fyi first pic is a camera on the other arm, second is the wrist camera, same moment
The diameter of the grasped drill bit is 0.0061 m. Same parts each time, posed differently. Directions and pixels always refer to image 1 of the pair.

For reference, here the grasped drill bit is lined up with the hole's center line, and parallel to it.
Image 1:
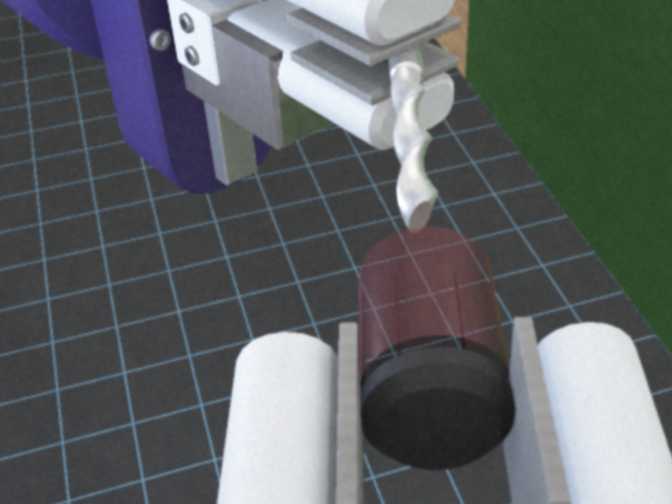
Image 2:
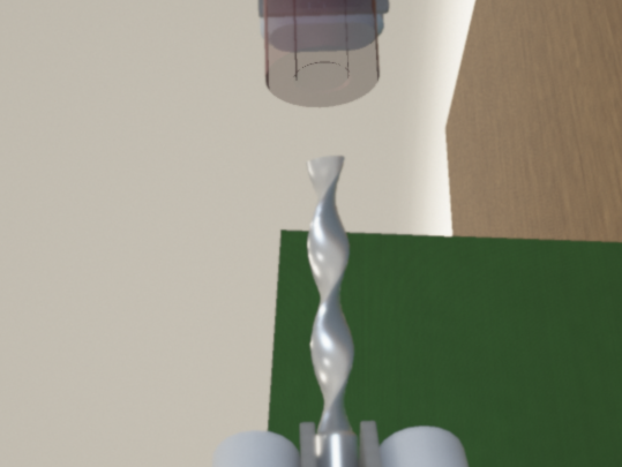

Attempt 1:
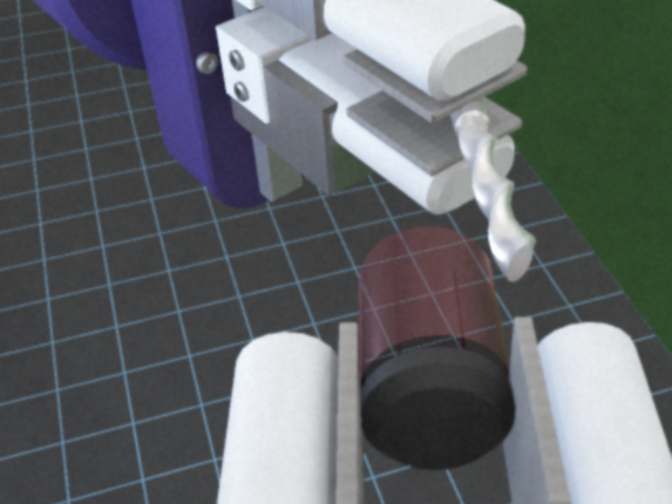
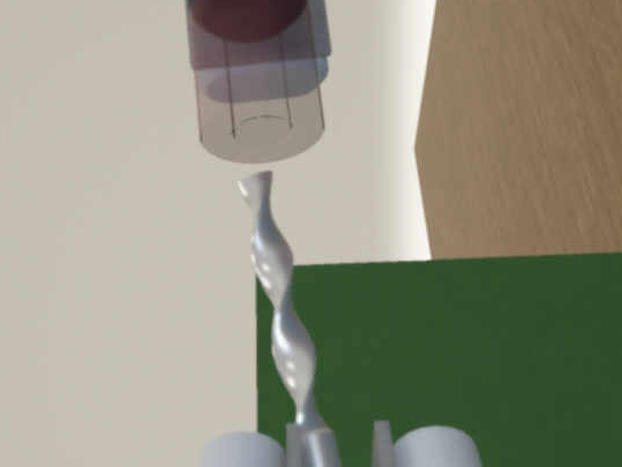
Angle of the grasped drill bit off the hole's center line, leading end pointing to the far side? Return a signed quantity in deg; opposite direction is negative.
-6
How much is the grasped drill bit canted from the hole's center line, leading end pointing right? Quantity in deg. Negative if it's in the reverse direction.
4
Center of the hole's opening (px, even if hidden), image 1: (425, 279)
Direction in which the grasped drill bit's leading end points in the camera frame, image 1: [0.06, 0.53, -0.85]

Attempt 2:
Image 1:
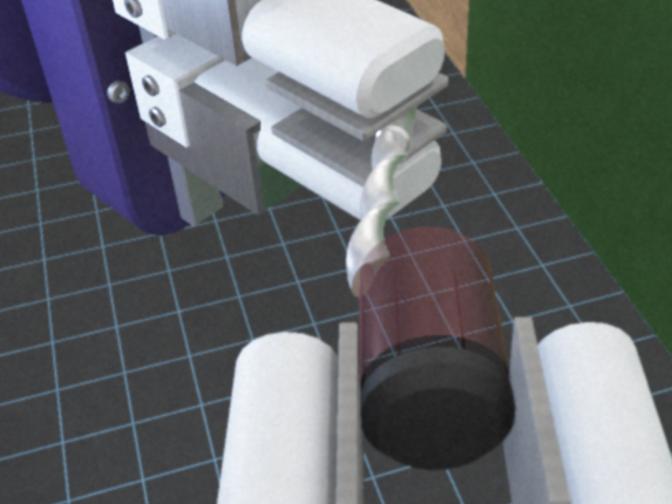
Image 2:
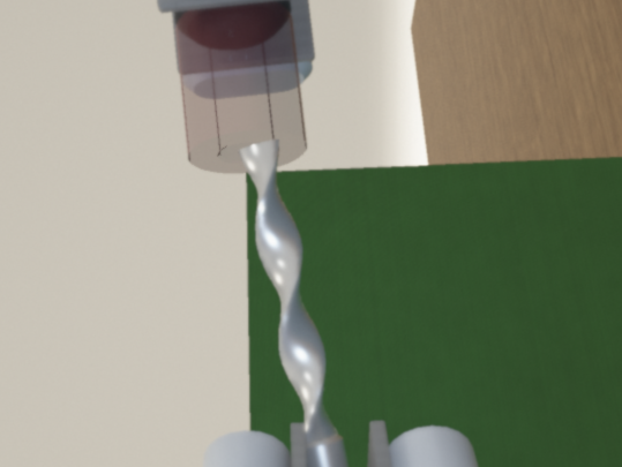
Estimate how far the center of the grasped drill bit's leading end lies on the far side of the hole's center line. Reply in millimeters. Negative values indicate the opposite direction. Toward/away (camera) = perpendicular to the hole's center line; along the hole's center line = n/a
1.5
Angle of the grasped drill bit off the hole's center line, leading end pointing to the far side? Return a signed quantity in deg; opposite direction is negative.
-6
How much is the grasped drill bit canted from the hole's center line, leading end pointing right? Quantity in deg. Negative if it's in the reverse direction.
-7
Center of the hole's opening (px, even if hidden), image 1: (425, 279)
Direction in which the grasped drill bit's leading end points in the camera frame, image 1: [-0.11, 0.53, -0.84]

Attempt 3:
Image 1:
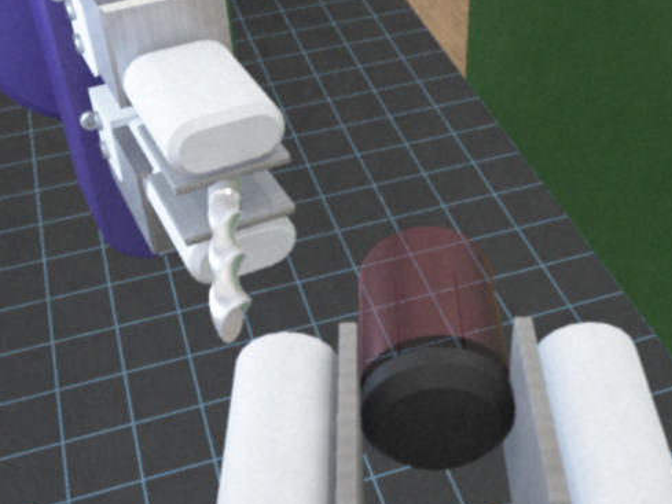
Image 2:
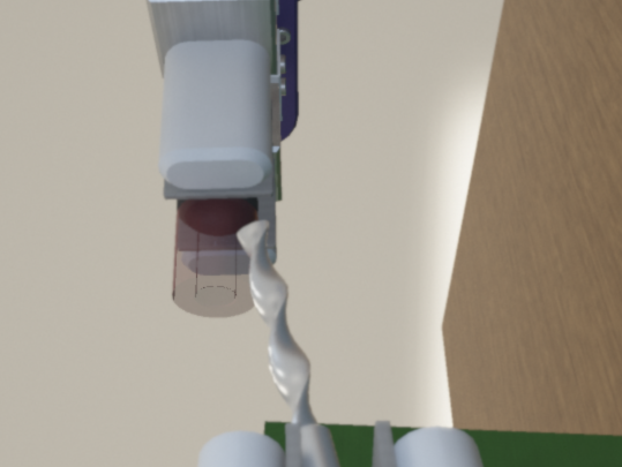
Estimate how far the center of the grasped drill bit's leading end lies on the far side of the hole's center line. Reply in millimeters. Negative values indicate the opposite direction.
11.4
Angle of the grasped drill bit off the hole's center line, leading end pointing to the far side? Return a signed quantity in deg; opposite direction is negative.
-12
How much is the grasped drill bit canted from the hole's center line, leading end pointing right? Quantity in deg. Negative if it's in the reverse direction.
8
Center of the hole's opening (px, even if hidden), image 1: (425, 279)
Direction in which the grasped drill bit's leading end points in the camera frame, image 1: [0.16, 0.43, -0.89]
